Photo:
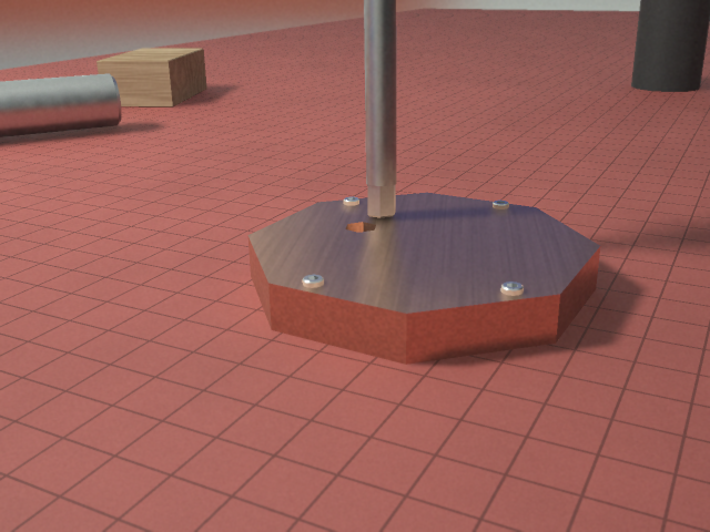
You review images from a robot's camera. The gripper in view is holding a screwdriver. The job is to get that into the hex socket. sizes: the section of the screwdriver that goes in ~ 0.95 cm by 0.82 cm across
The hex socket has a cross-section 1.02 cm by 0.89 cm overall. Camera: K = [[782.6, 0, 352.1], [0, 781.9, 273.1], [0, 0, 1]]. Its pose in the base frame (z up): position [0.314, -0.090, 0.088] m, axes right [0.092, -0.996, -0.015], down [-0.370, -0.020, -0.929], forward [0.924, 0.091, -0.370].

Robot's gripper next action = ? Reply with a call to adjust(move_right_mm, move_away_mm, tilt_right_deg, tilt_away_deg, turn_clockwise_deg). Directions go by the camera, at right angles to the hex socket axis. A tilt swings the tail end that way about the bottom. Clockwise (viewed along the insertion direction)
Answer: adjust(-6.4, -9.7, 0, -6, 0)
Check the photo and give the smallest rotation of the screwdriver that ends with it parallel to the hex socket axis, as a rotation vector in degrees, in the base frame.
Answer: [1, -6, 0]
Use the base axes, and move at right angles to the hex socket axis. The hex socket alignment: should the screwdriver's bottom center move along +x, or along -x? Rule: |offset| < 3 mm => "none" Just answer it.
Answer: -x
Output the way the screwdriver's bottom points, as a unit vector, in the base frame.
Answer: [-0.11, -0.01, -0.99]
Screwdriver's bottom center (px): (381,215)
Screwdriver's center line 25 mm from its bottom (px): (381,134)
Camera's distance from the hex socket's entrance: 23.6 cm
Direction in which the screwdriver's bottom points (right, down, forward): [0.02, 0.96, 0.27]
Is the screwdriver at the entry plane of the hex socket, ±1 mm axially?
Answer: Yes
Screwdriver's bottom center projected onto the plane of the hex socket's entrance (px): (381,217)
